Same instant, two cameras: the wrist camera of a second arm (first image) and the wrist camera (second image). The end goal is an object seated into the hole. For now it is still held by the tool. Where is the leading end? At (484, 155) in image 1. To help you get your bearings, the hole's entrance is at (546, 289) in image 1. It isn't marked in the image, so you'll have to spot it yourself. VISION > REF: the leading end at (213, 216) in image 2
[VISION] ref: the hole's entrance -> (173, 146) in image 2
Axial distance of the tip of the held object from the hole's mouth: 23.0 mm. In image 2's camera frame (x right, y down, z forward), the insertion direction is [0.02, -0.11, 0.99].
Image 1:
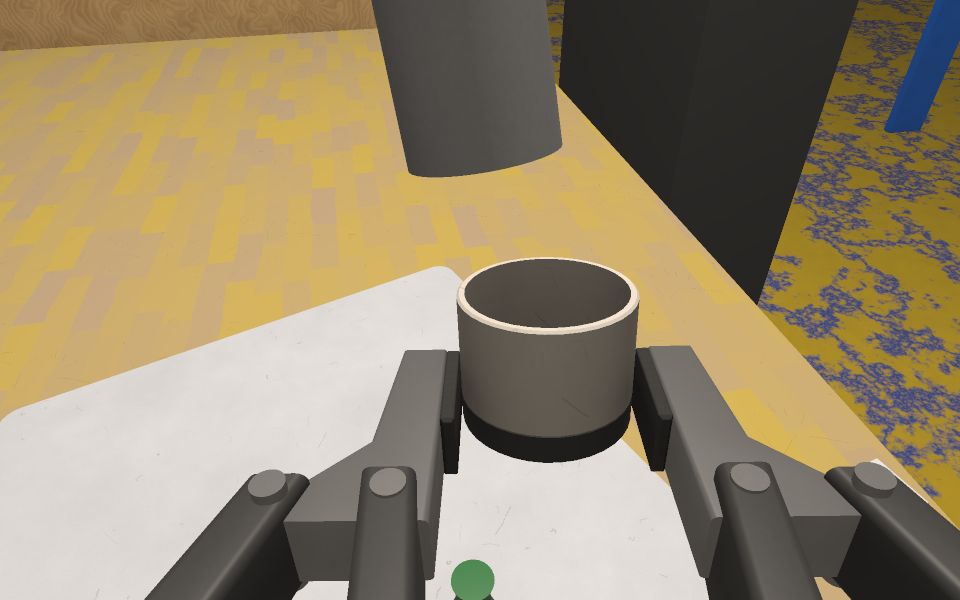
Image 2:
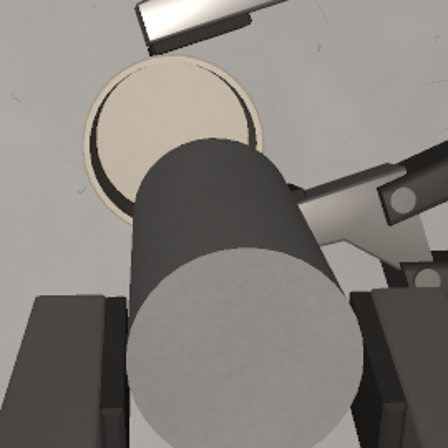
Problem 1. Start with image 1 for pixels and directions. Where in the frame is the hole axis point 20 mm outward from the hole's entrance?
(547, 169)
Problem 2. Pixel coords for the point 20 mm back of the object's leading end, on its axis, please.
(459, 7)
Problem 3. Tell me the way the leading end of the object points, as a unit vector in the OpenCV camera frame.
[0.17, 0.90, 0.39]
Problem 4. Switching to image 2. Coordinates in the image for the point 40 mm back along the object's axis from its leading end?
(236, 322)
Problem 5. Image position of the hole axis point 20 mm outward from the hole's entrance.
(173, 157)
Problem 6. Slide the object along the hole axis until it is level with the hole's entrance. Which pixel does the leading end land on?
(206, 195)
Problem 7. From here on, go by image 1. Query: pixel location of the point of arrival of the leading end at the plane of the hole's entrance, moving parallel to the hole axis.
(489, 297)
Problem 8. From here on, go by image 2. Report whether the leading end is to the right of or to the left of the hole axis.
Right
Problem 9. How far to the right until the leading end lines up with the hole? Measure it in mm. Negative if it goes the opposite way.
-6
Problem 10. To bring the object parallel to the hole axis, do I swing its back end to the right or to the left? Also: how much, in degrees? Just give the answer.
Left, 1°
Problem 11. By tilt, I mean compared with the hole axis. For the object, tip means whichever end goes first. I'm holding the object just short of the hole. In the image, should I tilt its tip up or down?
Down
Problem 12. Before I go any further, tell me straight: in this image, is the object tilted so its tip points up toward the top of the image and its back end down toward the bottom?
Yes
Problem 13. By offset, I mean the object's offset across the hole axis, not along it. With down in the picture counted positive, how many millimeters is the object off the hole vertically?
8 mm
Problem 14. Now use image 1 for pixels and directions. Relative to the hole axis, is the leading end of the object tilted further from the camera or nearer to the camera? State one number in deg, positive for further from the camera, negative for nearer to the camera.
-1
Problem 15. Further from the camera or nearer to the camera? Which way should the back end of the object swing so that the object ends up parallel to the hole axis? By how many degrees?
Nearer, 1°
